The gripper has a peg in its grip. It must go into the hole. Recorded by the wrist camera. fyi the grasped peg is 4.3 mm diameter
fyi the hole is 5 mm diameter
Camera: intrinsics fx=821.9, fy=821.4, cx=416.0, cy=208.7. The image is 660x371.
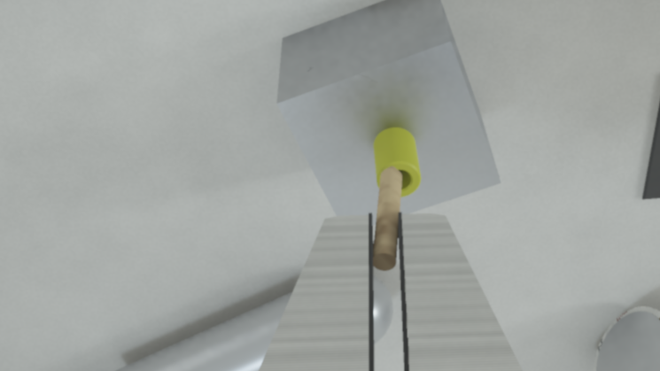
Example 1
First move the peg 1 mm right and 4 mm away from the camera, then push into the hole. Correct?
No. Swing the peg's rear end 7° right and 2° towards the camera, pivoting on its tip. Then make that move, and guide it straight in.
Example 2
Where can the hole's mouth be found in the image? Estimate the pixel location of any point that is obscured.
(399, 180)
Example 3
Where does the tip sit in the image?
(392, 168)
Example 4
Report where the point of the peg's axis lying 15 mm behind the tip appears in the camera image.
(387, 218)
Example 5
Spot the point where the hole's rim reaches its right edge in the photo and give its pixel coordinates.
(411, 179)
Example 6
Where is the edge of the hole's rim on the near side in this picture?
(397, 170)
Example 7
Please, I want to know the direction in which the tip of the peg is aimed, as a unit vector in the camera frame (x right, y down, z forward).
[0.03, -0.65, 0.76]
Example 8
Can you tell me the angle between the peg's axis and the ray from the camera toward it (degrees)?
38
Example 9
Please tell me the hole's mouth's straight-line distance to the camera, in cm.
16.7 cm
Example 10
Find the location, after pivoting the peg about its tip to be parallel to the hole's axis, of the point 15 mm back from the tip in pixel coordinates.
(397, 215)
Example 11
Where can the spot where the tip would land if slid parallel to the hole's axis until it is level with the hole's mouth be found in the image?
(391, 165)
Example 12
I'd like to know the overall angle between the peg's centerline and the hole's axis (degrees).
7
